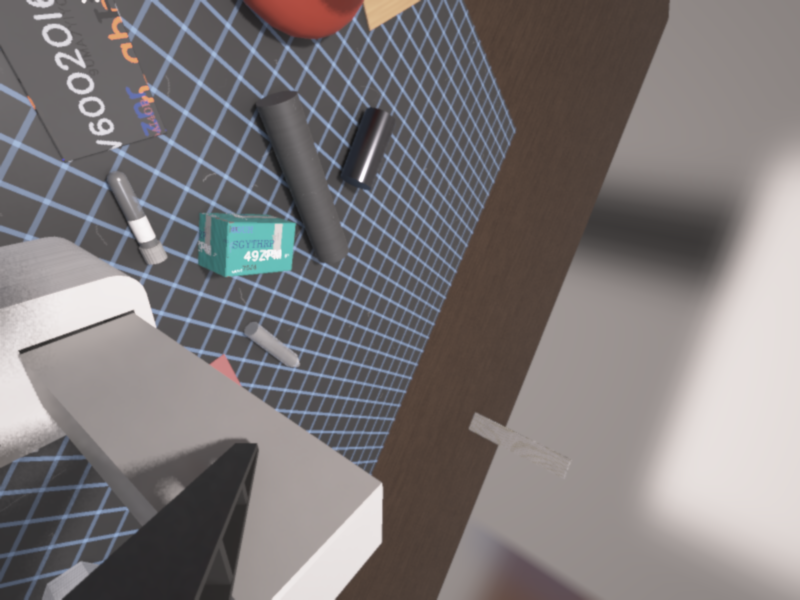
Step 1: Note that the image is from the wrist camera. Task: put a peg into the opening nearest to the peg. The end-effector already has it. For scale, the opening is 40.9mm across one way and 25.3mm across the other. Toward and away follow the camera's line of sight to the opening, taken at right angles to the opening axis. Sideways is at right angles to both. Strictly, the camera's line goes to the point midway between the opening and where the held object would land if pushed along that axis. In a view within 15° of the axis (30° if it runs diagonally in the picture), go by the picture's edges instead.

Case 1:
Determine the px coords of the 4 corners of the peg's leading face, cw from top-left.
[21, 355], [131, 314], [144, 358], [44, 402]
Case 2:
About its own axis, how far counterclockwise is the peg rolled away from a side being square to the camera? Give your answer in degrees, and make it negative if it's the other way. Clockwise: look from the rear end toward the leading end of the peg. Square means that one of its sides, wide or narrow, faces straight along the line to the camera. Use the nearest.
-20
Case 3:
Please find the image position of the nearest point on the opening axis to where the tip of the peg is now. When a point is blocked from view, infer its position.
[92, 355]
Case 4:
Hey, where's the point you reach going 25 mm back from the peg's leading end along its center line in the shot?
[117, 381]
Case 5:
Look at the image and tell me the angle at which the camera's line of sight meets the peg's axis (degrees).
32
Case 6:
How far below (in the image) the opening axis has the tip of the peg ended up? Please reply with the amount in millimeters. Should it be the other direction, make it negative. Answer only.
+1.0
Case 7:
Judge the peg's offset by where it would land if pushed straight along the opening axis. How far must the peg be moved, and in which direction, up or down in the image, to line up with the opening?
1.0 mm up
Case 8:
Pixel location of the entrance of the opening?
[90, 353]
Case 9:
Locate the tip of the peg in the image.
[89, 356]
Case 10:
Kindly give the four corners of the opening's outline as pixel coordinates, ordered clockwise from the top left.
[17, 350], [134, 309], [149, 356], [43, 403]
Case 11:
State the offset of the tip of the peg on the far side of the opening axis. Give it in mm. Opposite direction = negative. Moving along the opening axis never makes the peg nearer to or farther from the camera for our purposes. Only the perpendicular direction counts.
-0.4
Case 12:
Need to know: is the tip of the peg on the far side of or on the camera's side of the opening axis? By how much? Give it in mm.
0.4 mm to the camera's side
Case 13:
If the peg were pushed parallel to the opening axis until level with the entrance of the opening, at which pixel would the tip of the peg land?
[87, 355]
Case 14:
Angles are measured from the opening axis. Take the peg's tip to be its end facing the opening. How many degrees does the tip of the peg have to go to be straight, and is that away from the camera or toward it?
2°, away from the camera
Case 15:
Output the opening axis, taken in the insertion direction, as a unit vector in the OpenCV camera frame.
[-0.79, -0.29, 0.54]
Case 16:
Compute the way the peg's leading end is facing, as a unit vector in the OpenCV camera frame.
[-0.80, -0.31, 0.52]
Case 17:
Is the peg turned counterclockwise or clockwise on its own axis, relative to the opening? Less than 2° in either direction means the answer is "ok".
ok
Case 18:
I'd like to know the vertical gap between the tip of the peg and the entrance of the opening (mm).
2.1
